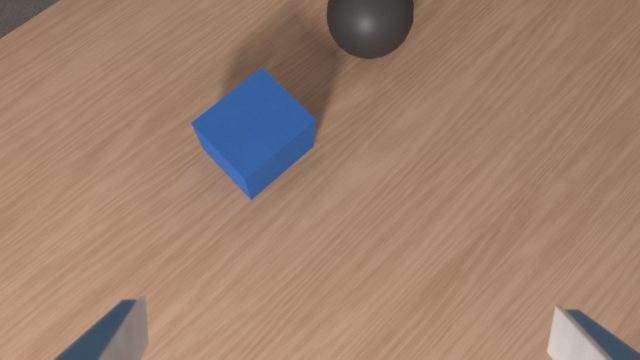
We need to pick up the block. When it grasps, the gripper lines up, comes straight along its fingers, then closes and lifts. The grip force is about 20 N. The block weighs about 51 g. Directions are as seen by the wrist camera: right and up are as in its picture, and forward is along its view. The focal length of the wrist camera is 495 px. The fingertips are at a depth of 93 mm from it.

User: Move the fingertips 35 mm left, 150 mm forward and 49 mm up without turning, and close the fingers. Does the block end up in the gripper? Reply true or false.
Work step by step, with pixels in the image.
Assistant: Open fingertips: (182, 133) and (338, 138)
Their height above the table: 25 mm
Way in: clear.
The fingers overlap it by 13 mm from their tips.
Width at the pads: 56 mm
Once gripped, the pads press on it about 15° from head-on.
Weight: about 51 g
Center of mass: (256, 135)
The pads can hold that.
Answer: true

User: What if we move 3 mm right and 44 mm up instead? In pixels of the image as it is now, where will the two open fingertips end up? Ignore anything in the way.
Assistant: (166, 84) and (568, 99)
